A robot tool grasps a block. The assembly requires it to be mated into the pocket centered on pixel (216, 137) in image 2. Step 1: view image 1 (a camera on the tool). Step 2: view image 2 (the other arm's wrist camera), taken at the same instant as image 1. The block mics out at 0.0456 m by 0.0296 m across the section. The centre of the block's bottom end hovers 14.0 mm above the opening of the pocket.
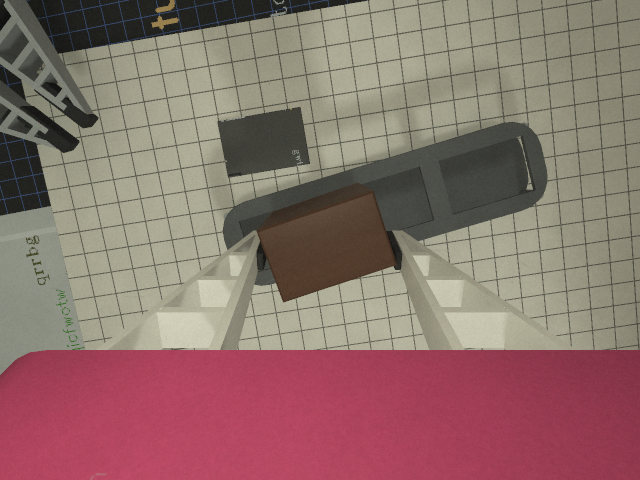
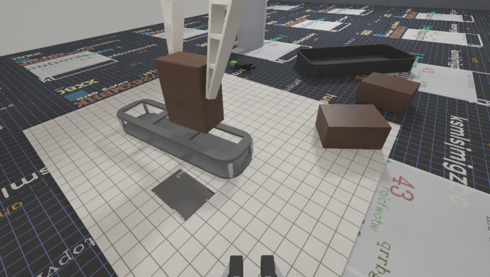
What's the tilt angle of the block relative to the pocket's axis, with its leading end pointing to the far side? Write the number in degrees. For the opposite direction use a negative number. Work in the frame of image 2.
-1.9

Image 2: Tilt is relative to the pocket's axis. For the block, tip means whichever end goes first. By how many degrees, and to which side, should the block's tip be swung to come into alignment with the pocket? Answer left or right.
2.2 degrees, right
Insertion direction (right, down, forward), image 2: [0.03, 0.80, 0.60]
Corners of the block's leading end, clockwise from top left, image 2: [170, 122], [189, 110], [223, 120], [205, 134]
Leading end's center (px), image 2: [197, 121]
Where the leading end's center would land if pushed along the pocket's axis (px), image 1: [324, 221]
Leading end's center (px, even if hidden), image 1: [324, 224]
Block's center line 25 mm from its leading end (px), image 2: [193, 98]
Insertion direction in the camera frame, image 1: [0.01, -0.13, 0.99]
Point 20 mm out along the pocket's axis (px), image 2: [214, 121]

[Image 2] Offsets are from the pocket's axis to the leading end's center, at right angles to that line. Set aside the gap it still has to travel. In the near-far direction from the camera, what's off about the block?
It's too far from the camera.

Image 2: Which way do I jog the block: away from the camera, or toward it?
toward
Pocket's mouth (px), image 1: [286, 235]
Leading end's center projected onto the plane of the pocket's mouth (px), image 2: [199, 132]

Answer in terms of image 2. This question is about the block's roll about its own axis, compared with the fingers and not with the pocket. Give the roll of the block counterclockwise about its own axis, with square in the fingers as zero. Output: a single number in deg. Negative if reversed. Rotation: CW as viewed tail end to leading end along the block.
18.9
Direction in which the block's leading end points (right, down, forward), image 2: [0.00, 0.82, 0.57]
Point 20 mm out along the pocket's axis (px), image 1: [283, 240]
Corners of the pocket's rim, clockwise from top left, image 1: [238, 221], [319, 196], [335, 249], [255, 273]
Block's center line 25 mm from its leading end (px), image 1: [325, 232]
